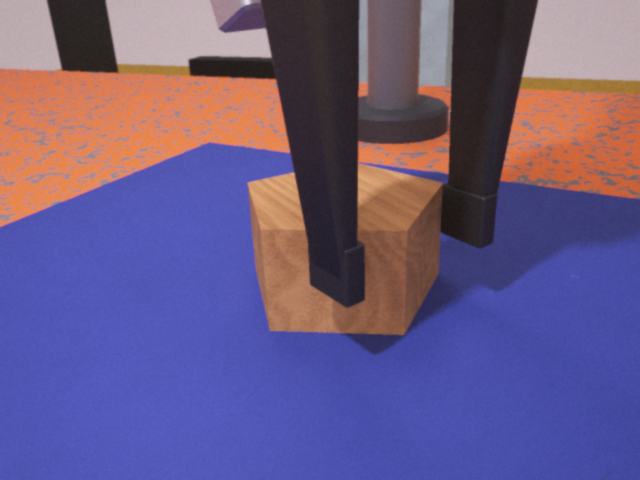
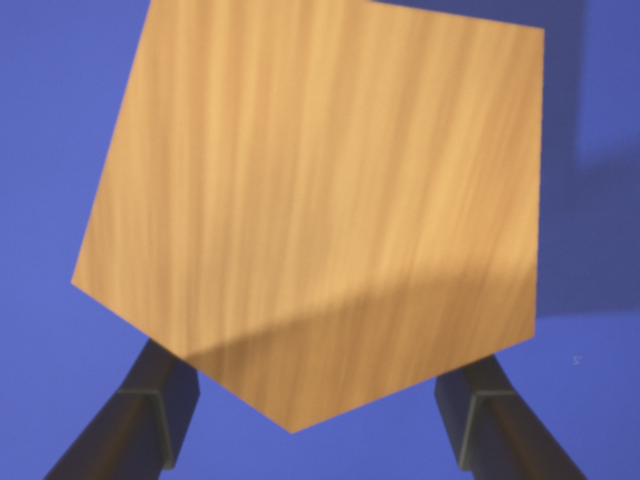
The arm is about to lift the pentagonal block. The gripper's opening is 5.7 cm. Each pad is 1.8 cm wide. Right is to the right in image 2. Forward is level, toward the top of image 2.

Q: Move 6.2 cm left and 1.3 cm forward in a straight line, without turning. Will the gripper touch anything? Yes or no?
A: Yes
